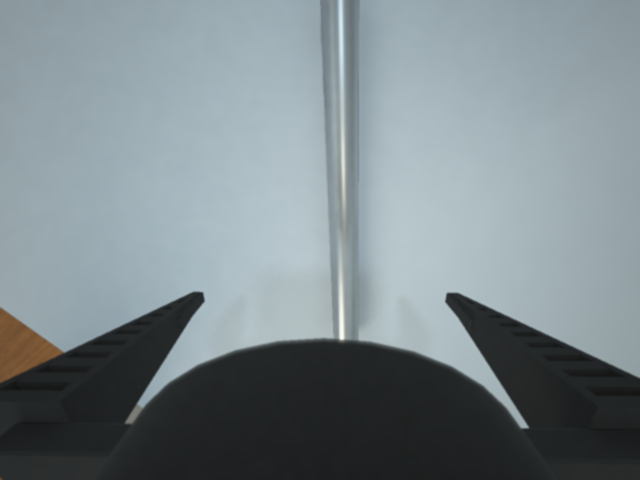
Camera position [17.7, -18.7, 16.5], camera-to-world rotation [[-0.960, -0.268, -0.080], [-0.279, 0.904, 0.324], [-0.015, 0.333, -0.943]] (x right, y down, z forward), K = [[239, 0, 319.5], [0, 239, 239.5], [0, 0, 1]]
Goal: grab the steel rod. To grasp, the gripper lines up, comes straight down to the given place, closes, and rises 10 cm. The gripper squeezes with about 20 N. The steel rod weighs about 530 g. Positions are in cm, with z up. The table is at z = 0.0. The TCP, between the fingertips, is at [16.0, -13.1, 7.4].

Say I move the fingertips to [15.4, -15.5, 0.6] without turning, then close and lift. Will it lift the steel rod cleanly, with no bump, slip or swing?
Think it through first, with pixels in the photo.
Open fingertips: [264, 213] and [420, 212]
Their height above the table: 0.6 cm
Way in: clear.
The fingers overlap it by 1.4 cm from their tips.
Width at the pads: 1.9 cm
Once gripped, the pads press on it head-on.
Weight: about 530 g
Center of mass: [343, 212], 0.2 cm horizontally from the middle of where it's gripped
The pads can hold that.
Answer: Yes.

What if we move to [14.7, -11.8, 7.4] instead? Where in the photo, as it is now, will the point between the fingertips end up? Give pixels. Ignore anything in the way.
[342, 327]

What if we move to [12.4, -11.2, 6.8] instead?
[382, 338]

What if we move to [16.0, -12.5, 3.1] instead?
[321, 265]

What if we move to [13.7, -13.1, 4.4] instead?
[363, 277]
